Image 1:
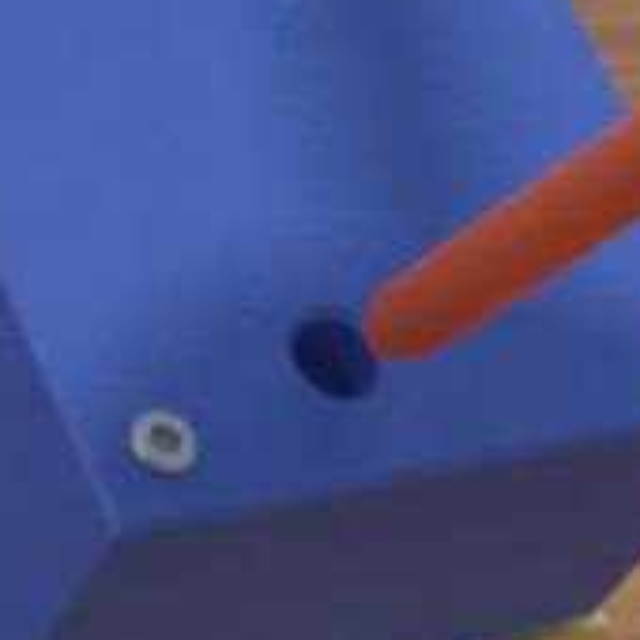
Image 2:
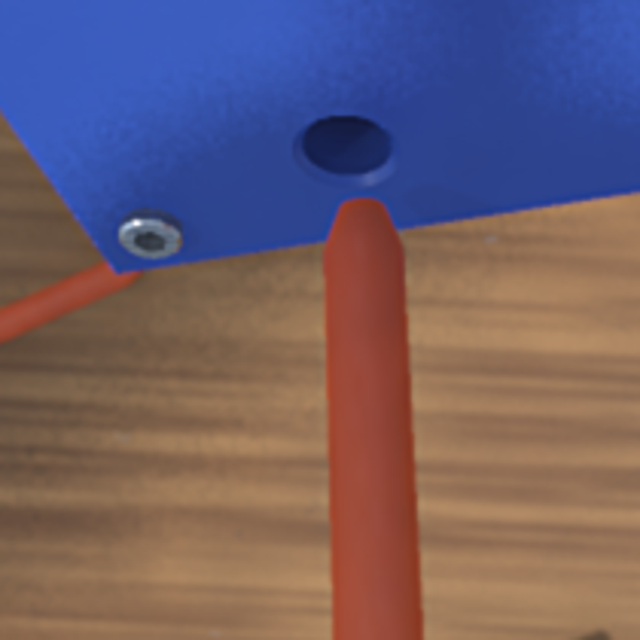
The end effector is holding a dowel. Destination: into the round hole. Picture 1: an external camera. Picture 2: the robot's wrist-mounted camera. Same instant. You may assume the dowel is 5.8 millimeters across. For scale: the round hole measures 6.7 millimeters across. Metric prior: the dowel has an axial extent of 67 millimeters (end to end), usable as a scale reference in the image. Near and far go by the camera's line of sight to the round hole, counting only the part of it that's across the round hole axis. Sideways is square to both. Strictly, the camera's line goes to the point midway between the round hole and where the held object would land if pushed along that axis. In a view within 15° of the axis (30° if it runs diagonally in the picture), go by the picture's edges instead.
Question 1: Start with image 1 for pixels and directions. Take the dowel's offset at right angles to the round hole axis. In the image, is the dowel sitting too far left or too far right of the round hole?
Right
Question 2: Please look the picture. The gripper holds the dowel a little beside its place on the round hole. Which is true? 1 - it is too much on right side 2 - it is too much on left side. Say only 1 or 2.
1
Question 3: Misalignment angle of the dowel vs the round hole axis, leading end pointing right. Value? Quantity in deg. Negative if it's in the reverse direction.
-11
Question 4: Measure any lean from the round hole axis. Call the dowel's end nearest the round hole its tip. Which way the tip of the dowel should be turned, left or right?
It should be turned to the right.
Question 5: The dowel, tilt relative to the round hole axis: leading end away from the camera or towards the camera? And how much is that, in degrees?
Away, 8°
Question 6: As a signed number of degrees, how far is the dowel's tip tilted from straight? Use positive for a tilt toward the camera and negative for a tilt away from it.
-8°
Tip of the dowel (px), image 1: (384, 336)
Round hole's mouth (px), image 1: (339, 353)
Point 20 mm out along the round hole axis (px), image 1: (459, 191)
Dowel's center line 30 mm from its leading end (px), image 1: (618, 179)
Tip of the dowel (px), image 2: (362, 208)
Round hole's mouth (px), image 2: (346, 152)
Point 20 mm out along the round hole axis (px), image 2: (333, 375)
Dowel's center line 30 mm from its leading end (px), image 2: (378, 619)
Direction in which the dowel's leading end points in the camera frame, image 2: [-0.12, -0.90, 0.43]
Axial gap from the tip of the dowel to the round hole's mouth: 4.4 mm
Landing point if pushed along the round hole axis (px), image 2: (364, 164)
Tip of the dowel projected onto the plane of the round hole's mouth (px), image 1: (359, 370)
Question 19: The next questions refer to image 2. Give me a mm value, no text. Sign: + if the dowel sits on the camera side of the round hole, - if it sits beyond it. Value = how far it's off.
-1.2
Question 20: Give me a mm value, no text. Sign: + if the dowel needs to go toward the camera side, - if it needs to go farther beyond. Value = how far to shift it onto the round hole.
1.2
